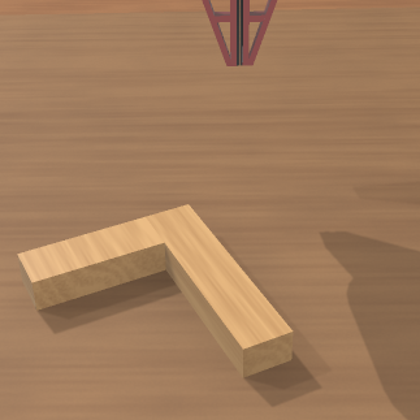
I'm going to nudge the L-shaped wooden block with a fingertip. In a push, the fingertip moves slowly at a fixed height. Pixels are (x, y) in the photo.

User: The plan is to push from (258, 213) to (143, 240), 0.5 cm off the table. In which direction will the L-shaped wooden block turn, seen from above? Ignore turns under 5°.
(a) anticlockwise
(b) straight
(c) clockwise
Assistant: a
